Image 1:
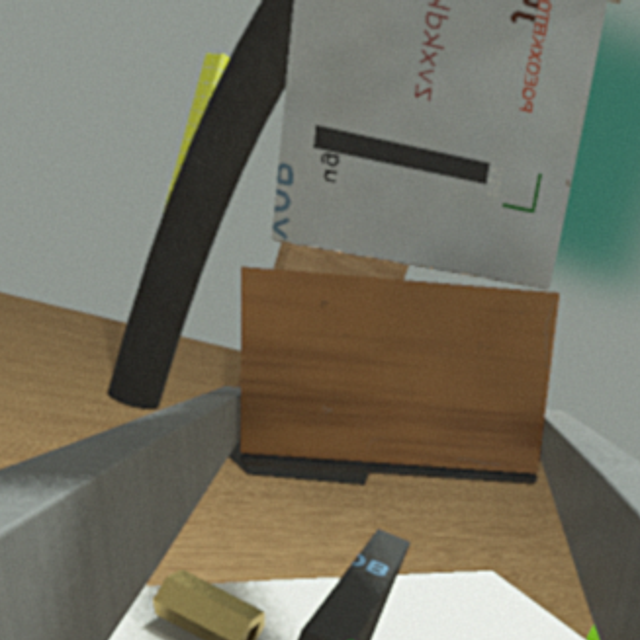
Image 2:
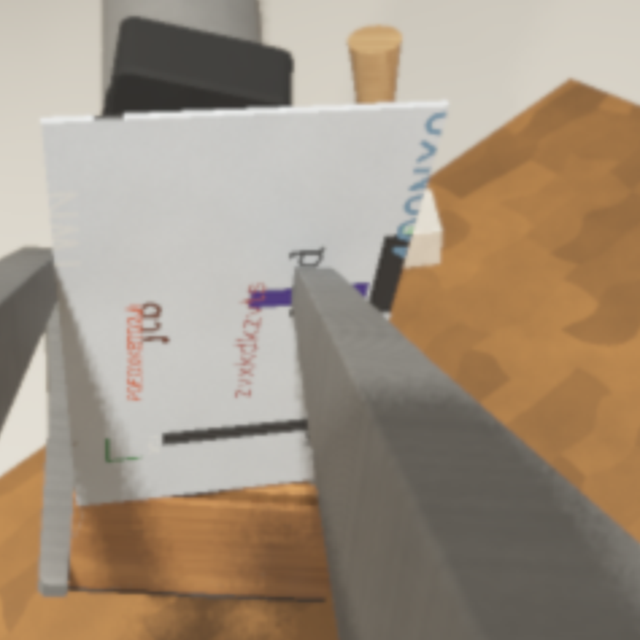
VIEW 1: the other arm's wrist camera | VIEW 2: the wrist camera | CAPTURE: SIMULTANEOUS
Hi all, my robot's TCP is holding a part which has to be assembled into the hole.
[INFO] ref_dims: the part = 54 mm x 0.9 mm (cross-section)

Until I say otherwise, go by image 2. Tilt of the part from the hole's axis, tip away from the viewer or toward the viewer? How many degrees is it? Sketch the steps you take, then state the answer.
If it were straight, the part would be seen about 36° from end-on
It's seen about 35° from end-on
Its tail end leans 36 - 35 = 1° toward the viewer, so its tip points away from the viewer
Answer: 1 deg away
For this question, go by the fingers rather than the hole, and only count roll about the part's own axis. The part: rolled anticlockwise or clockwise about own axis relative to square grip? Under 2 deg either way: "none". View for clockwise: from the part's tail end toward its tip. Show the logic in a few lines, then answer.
Across its tip, its midline runs from (83, 504) to (337, 475)
Square in the fingers, that would run from (84, 480) to (341, 497)
So it's rolled about 12° anticlockwise
Answer: anticlockwise
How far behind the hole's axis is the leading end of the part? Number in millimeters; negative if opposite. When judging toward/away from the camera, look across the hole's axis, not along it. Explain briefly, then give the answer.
Image 2: tip at (213, 489), hole at (223, 493)
Image 1: tip at (416, 266), hole at (402, 279)
Let g be the gap along the axis, d the offset away from image 2's camera, and s the offset to the right in image 2
s ≈ -2.1 mm
In image 2 it looks 0.3 mm out along the axis: 0.58 g + 0.81 d + 0.01 s = 0.3
In image 1 it looks 2.7 mm out along the axis: 1.0 g + 0.01 d = 2.7
Solving: g = 2.7 mm, d = -1.5 mm
Answer: -1.5
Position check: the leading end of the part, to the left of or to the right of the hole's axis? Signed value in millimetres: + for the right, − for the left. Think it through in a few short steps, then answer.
Tip at (213, 489), hole at (223, 493)
Gap along the axis ≈ 2.7 mm
Pushed straight in, it lands at (211, 497)
Its miss has a component of 10.3 px to the left
Scale that way ≈ 4.96 px/mm
Offset = 10.3 / 4.96 = 2.1 mm
Answer: -2.1
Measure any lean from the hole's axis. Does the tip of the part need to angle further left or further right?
Further left
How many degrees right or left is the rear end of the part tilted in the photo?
5° left.
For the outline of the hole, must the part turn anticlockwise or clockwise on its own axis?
clockwise
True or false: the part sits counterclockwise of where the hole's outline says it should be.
True.
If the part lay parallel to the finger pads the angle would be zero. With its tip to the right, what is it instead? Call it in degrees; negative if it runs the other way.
0
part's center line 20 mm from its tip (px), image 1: (433, 154)
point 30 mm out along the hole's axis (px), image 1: (413, 106)
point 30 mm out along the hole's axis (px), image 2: (249, 398)
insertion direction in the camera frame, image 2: [-0.15, 0.67, 0.73]
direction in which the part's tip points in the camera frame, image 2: [-0.07, 0.67, 0.74]
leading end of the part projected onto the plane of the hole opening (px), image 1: (415, 280)
